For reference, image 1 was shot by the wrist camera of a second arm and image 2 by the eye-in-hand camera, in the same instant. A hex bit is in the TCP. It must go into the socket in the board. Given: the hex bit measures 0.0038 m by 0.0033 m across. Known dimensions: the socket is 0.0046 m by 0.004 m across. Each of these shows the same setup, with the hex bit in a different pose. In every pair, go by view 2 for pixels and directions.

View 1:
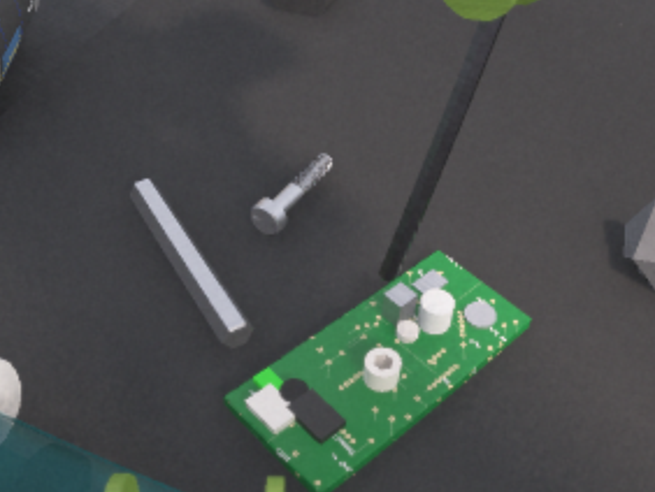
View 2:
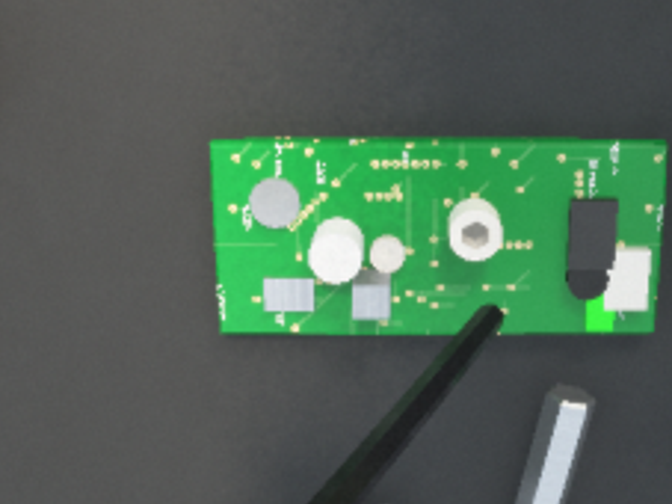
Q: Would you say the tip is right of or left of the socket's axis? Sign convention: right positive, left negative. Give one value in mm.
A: 0.4
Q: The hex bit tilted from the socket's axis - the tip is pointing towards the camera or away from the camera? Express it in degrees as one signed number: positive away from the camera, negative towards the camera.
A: 4.2
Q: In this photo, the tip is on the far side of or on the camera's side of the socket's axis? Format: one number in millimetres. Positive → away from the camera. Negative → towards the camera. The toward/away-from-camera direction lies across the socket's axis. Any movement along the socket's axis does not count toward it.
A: 1.6
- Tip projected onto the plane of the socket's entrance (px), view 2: (480,245)

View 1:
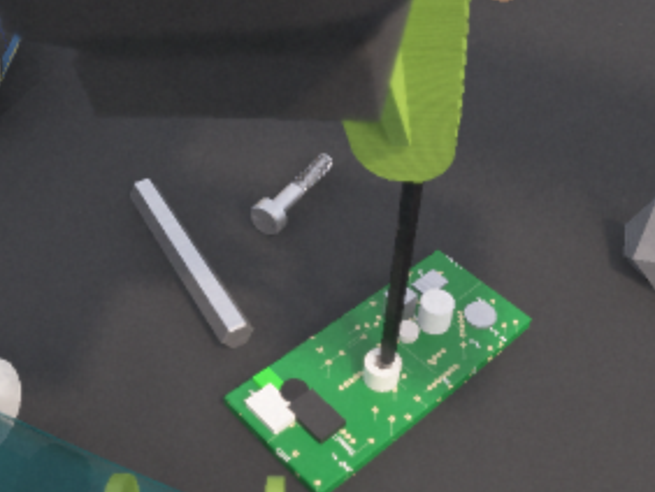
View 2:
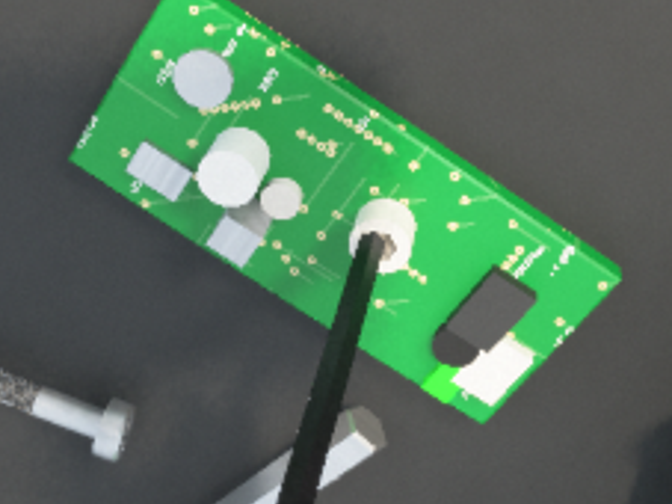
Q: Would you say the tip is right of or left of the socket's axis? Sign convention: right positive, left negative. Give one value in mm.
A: -1.1
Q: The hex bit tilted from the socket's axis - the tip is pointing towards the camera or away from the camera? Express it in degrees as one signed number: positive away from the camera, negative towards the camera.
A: 0.0
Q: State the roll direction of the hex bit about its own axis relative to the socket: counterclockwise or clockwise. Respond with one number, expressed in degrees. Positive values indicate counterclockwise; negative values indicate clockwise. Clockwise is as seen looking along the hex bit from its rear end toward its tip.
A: 16.2
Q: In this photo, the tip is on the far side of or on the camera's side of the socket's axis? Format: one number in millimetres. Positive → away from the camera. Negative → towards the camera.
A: -0.3
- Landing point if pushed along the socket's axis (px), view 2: (371,242)

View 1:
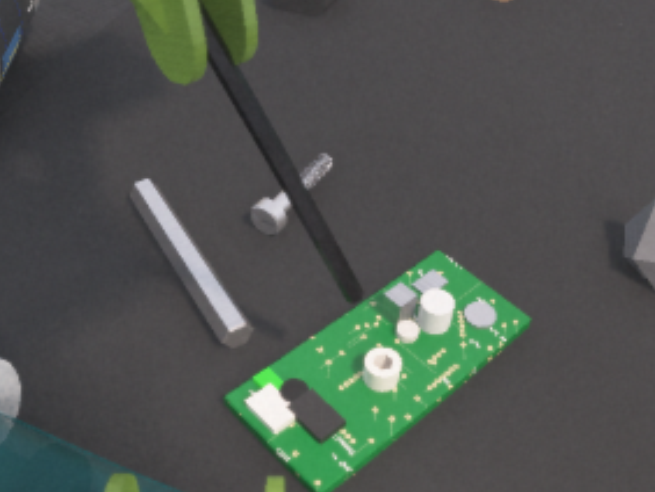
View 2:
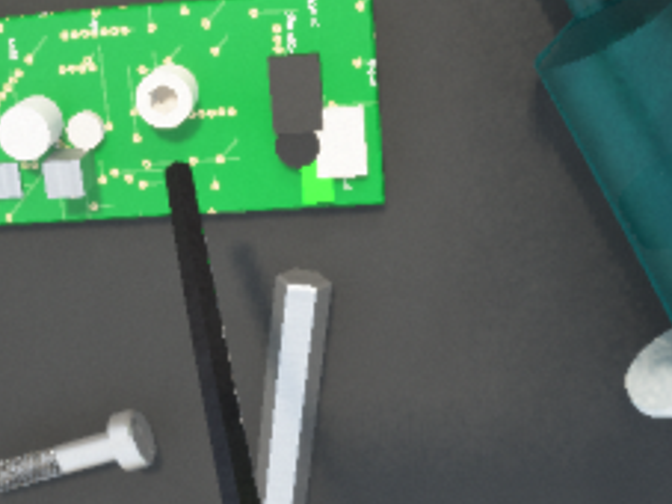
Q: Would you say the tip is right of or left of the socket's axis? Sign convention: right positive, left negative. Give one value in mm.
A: 6.1
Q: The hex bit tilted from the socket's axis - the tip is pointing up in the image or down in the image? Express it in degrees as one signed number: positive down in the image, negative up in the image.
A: -21.8
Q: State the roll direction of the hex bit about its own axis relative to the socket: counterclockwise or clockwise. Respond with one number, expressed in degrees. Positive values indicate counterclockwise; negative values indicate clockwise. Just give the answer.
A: 4.4
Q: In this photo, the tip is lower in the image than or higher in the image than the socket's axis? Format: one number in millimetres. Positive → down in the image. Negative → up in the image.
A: 3.9
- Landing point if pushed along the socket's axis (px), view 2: (208,127)

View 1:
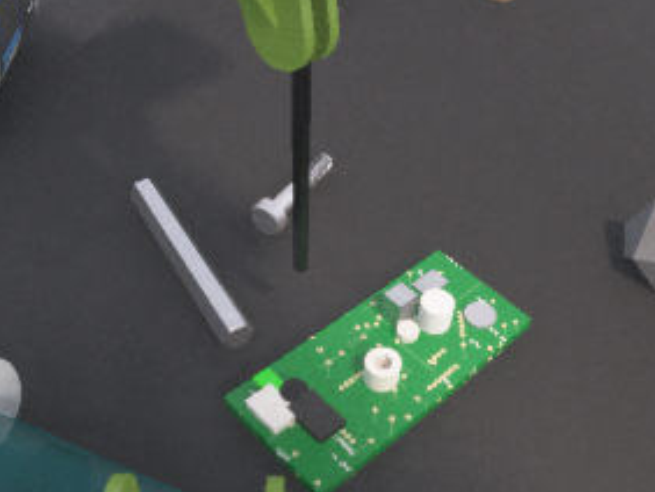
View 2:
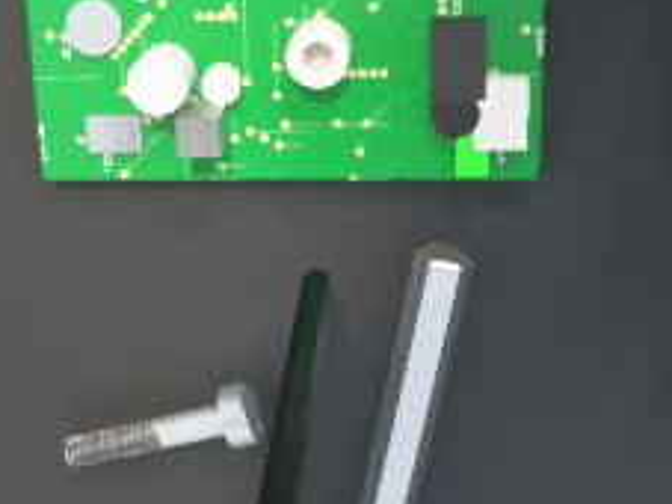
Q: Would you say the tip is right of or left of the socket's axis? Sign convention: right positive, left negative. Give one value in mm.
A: 6.3
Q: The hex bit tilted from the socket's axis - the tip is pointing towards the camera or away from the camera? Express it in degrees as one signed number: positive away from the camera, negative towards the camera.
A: 0.0
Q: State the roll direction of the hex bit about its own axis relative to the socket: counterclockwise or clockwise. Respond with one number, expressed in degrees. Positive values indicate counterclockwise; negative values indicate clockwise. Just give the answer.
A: 10.9
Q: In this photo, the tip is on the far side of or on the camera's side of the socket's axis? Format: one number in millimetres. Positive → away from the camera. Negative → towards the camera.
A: 26.4
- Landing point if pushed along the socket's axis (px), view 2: (321,256)
